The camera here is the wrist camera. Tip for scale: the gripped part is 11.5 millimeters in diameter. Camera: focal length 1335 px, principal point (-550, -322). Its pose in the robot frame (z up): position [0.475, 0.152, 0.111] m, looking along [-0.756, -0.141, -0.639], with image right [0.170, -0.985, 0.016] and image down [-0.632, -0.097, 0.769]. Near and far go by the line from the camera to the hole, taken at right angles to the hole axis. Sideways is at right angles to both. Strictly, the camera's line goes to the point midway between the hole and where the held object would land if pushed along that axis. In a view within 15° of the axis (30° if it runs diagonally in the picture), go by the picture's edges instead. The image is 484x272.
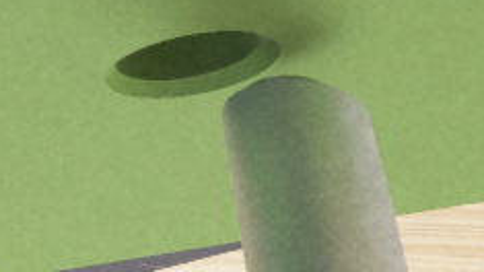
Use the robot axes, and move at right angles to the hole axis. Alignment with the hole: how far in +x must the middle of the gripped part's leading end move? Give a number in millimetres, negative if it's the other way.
-2
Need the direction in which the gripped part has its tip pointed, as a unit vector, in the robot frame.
[-0.12, -0.33, -0.94]
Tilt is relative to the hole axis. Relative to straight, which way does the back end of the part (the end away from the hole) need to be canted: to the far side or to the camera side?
Far side
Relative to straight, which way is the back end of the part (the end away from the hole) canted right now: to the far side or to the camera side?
Camera side
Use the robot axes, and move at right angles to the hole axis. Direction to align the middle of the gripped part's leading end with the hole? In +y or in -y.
+y
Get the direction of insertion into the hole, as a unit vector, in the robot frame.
[0.00, 0.00, -1.00]
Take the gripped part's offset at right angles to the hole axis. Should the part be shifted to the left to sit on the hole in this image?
Yes
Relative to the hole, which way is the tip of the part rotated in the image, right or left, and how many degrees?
Right, 10 degrees
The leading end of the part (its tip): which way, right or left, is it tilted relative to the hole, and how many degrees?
Right, 10°
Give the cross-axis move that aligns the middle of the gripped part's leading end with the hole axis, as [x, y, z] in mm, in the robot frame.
[-1.6, 7.4, 0.0]
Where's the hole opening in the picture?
(191, 66)
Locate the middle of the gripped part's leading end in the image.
(290, 101)
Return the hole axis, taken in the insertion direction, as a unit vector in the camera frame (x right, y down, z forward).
[-0.02, -0.77, 0.64]
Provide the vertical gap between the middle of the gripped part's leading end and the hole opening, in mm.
4 mm
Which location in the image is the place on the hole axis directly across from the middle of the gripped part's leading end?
(206, 104)
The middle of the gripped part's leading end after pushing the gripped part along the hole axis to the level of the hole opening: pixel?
(273, 63)
